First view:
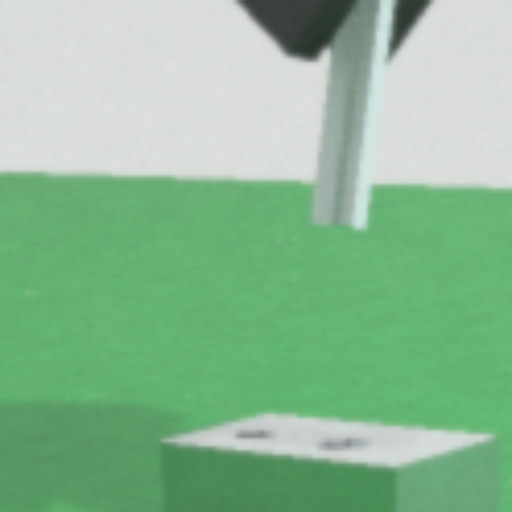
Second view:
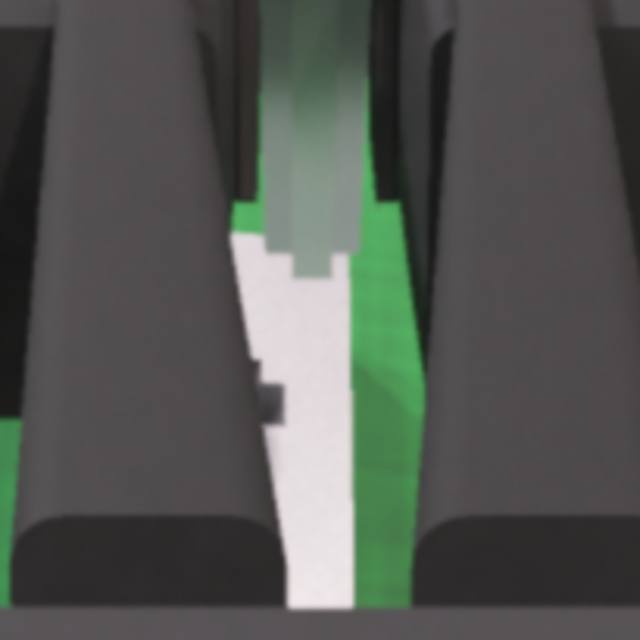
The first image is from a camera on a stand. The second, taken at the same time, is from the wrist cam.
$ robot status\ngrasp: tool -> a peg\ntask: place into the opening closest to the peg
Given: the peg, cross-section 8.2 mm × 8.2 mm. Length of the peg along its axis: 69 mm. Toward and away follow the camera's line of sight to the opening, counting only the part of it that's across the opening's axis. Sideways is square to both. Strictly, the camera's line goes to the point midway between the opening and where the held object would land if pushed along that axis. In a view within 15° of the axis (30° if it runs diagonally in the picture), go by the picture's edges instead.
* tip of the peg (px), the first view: [337, 225]
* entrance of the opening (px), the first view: [344, 444]
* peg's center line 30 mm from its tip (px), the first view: [362, 28]
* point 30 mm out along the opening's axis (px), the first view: [338, 255]
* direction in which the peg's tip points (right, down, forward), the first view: [-0.11, 0.97, 0.21]
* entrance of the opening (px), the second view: [239, 401]
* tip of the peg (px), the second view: [311, 236]
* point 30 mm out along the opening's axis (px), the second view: [301, 260]
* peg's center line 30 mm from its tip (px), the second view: [314, 33]
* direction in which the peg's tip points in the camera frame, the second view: [0.00, 0.67, 0.74]
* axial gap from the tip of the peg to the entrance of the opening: 34.6 mm
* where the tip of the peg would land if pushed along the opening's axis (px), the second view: [239, 401]
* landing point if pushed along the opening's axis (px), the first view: [344, 444]
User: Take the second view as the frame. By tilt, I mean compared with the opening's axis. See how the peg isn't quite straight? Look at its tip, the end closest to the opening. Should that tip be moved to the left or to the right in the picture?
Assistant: Left
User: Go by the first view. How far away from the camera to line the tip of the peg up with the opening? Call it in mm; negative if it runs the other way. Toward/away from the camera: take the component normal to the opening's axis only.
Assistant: 0.0
